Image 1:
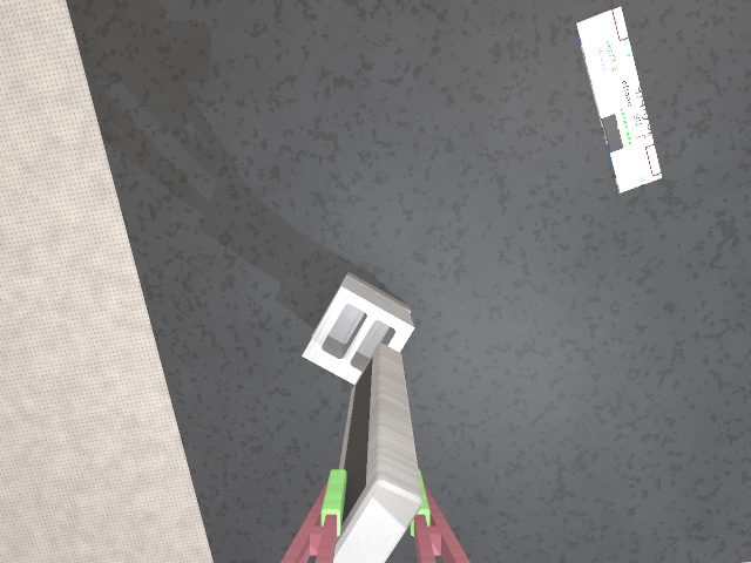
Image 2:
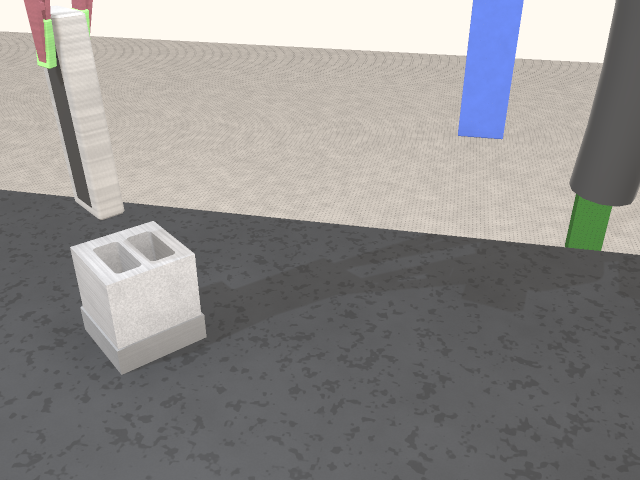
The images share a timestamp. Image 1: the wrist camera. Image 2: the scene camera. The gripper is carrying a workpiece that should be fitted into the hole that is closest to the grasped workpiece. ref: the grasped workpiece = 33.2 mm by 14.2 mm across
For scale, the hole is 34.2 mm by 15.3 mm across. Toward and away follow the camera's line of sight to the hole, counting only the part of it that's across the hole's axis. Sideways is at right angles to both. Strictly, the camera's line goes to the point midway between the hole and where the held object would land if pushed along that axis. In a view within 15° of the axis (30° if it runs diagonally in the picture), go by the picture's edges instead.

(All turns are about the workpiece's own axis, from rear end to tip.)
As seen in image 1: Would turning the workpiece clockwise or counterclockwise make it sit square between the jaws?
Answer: Counterclockwise

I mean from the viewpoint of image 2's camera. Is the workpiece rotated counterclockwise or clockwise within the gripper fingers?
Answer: Clockwise

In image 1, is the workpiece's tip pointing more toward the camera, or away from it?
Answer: Away

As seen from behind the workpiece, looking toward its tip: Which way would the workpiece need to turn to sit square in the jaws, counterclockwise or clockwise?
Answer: Counterclockwise

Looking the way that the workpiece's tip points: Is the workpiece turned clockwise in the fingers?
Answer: Yes
